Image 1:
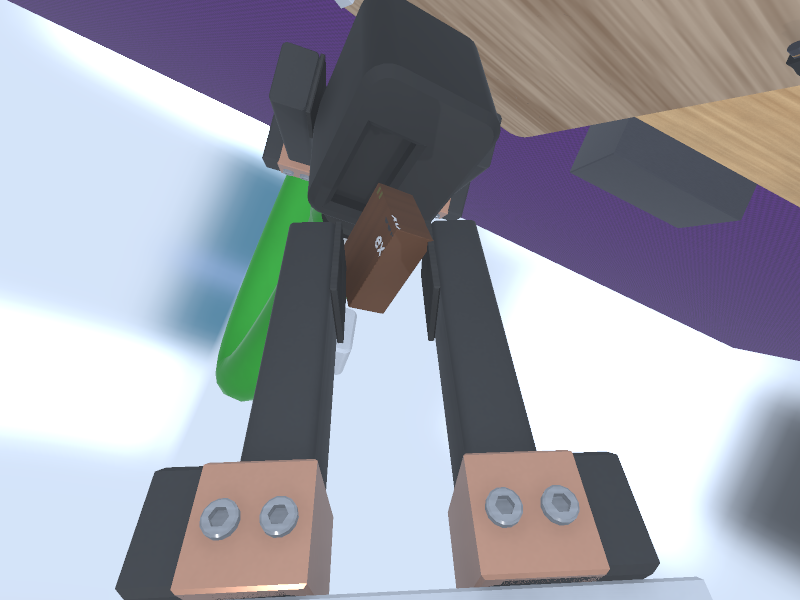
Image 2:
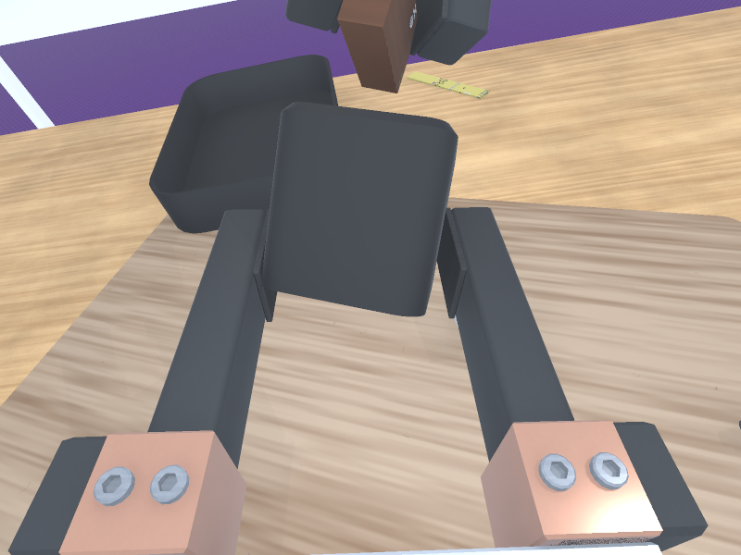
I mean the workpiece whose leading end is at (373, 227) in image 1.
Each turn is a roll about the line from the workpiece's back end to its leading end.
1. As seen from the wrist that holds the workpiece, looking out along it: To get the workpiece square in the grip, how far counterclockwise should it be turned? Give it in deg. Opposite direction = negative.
29
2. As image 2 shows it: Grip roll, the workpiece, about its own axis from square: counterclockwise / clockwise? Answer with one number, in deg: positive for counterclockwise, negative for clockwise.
29
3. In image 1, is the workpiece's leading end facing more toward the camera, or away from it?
Away
